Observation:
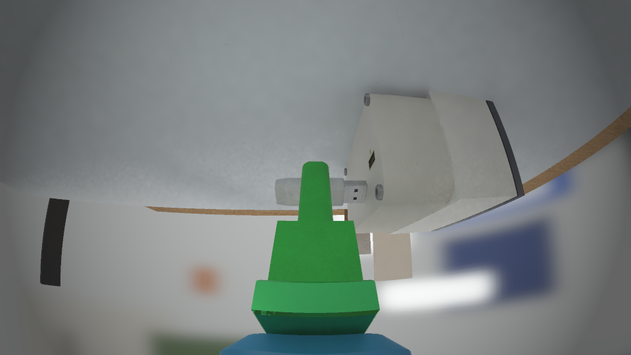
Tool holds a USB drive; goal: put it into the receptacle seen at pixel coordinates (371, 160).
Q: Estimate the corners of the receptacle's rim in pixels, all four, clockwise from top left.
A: (373, 150), (375, 159), (369, 169), (368, 161)
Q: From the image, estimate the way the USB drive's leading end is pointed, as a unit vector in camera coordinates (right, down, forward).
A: [1.00, 0.00, 0.00]
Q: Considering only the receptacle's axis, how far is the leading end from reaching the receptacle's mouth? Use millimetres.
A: 1.9 mm
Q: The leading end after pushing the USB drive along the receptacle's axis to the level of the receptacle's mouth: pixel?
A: (369, 191)
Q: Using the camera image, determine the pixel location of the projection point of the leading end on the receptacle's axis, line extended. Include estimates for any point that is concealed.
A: (368, 160)
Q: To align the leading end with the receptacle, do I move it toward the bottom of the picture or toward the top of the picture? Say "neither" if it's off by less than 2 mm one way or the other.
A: up
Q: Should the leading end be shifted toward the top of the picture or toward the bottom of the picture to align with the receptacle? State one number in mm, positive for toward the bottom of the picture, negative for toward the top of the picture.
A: -16.2
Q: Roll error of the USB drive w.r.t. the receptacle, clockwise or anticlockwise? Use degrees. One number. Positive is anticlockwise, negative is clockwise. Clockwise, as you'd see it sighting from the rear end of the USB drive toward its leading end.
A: +34
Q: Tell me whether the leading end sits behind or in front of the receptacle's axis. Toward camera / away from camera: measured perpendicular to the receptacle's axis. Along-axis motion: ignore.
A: behind
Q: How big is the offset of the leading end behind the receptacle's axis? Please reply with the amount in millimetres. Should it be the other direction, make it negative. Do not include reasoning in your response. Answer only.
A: +6.0
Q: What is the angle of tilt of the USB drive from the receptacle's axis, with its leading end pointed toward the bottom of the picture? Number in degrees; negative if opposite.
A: 0
